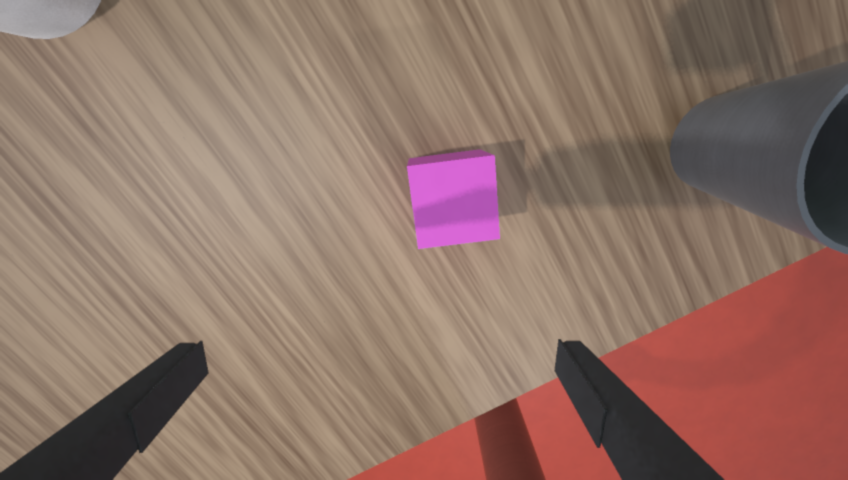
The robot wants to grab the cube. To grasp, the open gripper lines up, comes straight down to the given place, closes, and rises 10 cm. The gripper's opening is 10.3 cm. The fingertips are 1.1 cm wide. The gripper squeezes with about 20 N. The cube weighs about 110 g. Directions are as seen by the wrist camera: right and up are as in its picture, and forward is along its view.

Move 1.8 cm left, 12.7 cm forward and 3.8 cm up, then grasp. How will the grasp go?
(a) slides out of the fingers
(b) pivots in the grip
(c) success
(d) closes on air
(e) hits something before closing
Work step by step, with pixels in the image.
Open fingertips: (294, 234) and (457, 234)
Their height above the table: 3.2 cm
Way in: a finger hits the cube at (461, 233).
Answer: e
